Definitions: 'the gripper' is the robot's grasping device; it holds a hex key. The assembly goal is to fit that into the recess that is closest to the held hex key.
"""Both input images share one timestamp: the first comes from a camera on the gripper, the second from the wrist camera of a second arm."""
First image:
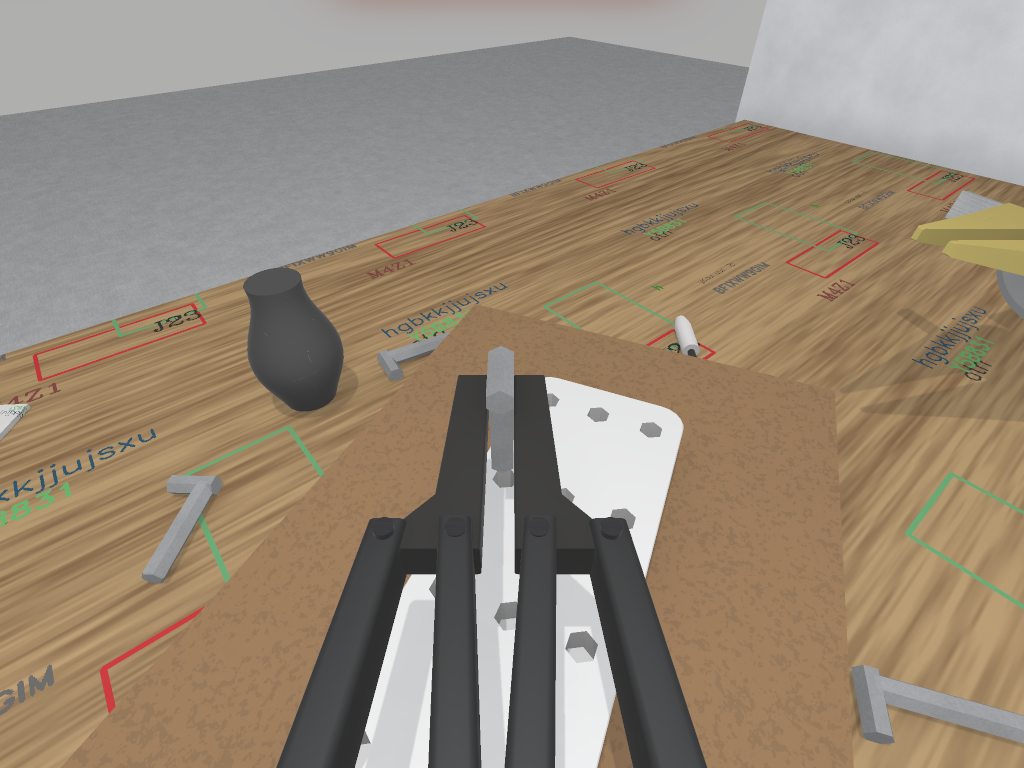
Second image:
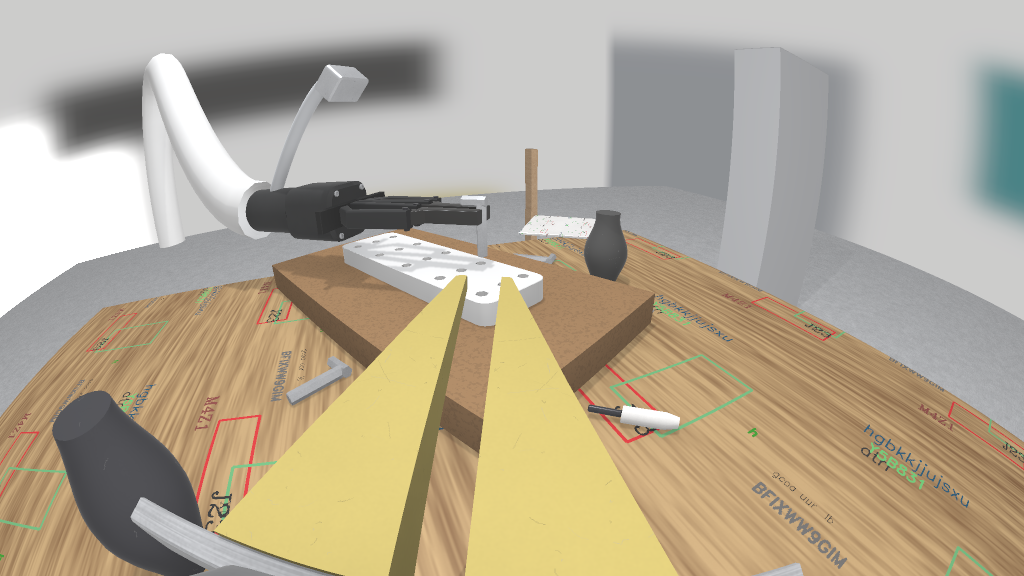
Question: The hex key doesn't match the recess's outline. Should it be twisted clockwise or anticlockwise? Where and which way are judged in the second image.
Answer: clockwise
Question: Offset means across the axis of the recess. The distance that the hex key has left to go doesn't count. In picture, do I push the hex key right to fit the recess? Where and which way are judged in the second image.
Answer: No
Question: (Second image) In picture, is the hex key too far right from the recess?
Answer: Yes
